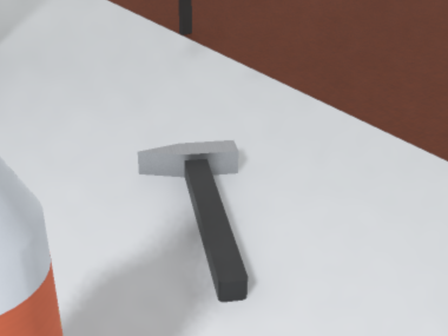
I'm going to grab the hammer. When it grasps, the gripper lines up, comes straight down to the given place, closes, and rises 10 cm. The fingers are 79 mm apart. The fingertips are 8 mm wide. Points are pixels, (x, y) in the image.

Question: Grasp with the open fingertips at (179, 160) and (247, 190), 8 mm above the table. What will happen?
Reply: A finger hits the hammer on the way in.
